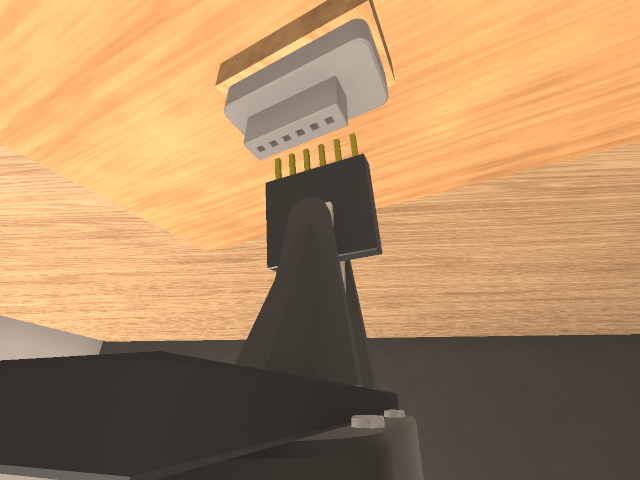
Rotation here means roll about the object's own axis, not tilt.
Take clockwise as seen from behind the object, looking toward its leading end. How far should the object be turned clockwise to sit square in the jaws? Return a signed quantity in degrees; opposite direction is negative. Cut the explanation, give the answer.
+4
